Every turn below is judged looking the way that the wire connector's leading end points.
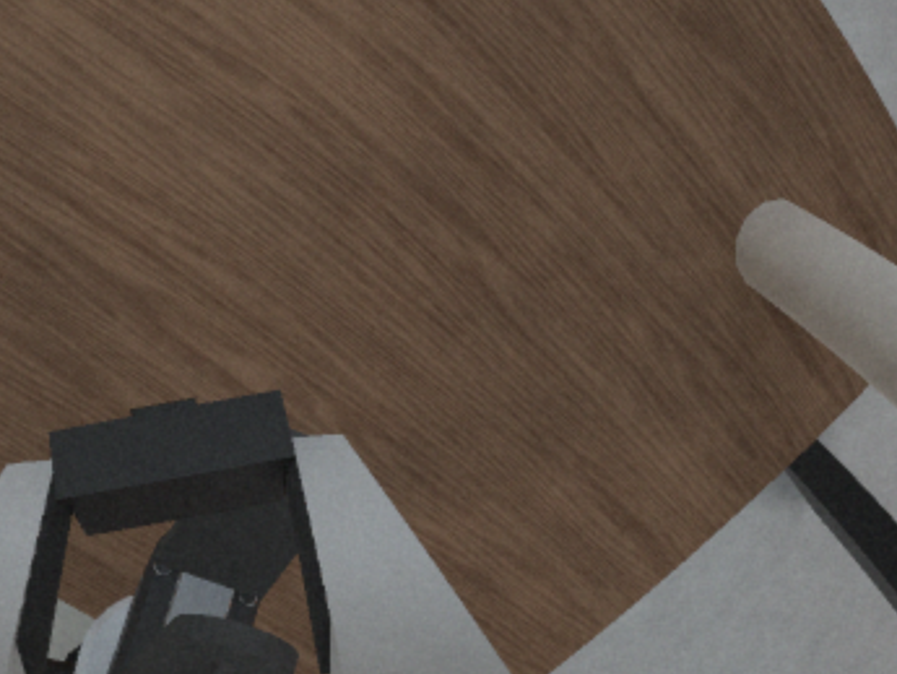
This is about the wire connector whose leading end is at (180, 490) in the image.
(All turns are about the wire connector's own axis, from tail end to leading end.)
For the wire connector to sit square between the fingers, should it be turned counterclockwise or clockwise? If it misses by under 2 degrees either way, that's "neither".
Clockwise
